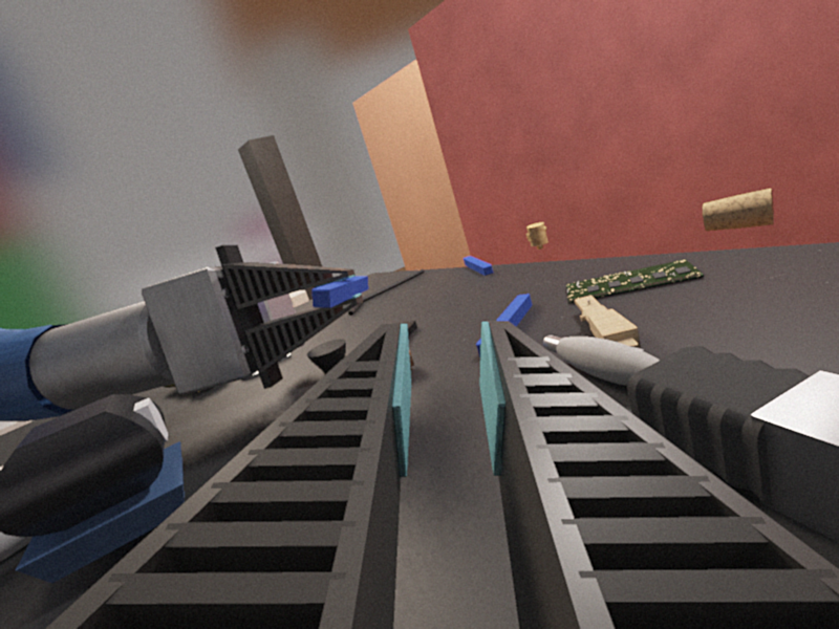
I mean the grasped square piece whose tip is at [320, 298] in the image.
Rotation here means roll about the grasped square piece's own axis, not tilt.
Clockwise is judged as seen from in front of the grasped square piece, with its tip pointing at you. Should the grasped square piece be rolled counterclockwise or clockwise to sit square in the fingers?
Counterclockwise
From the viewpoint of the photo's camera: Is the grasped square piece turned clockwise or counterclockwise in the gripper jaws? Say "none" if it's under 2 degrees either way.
Clockwise
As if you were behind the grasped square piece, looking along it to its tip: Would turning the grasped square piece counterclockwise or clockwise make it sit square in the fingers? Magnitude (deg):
15 degrees clockwise
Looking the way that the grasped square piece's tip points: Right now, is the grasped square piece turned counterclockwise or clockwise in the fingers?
Counterclockwise
